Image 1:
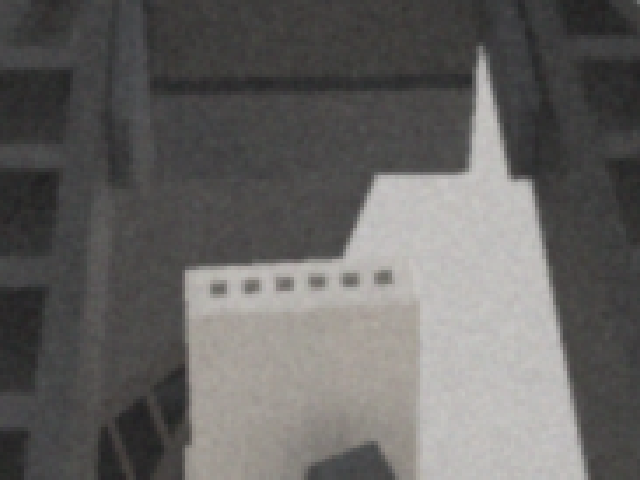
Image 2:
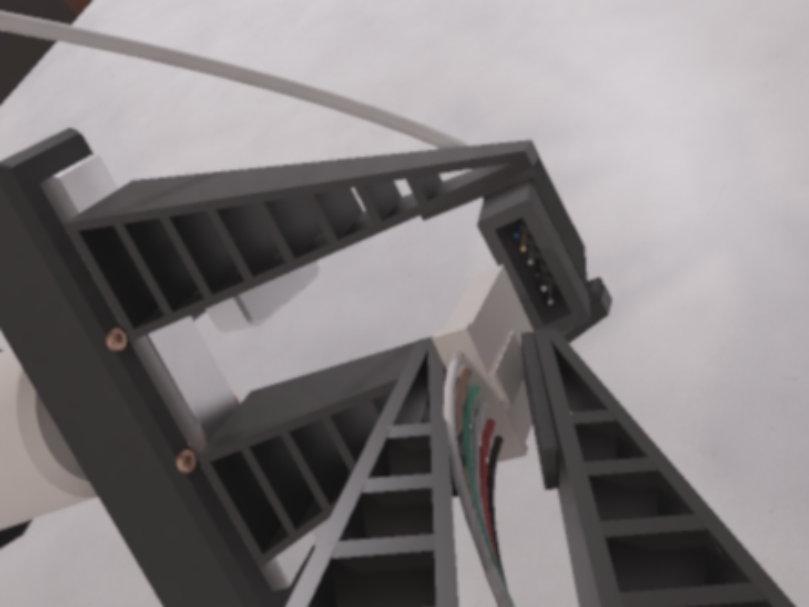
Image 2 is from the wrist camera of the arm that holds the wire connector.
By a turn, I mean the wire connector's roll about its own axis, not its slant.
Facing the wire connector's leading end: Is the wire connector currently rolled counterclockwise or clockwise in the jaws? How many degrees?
Clockwise, 21.7 degrees

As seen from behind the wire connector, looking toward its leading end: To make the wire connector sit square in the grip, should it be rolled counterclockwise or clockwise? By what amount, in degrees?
Clockwise, 21.7 degrees
